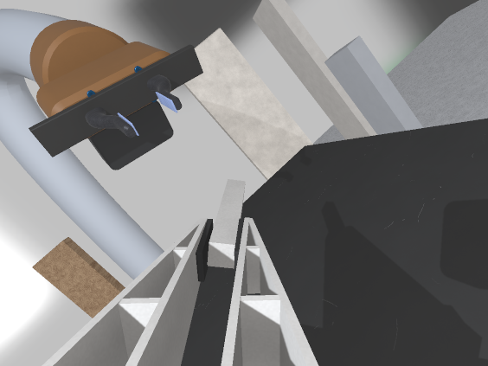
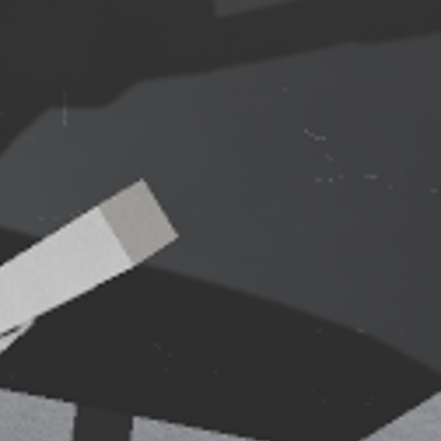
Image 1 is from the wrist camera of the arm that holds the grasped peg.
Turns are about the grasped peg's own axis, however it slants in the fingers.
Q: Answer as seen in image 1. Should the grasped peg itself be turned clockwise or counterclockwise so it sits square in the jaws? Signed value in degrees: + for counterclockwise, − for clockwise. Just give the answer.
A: 8

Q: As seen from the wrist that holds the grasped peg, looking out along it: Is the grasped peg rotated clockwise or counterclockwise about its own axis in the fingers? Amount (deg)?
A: Clockwise, 8°

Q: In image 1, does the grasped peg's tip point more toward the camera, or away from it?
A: Away
